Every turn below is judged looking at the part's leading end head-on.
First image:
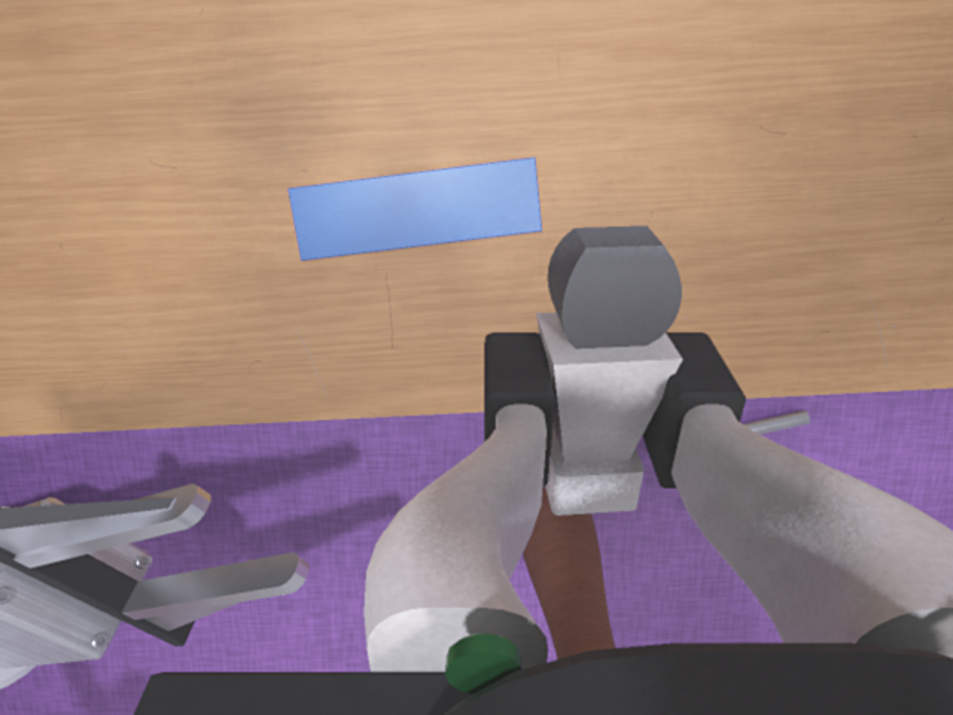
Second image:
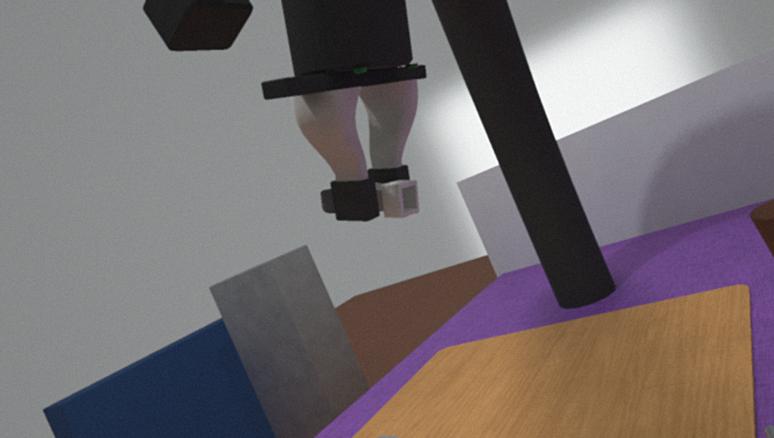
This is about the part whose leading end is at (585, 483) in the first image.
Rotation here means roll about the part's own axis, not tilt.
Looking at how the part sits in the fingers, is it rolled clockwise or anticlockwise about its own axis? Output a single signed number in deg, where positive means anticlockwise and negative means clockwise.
-5
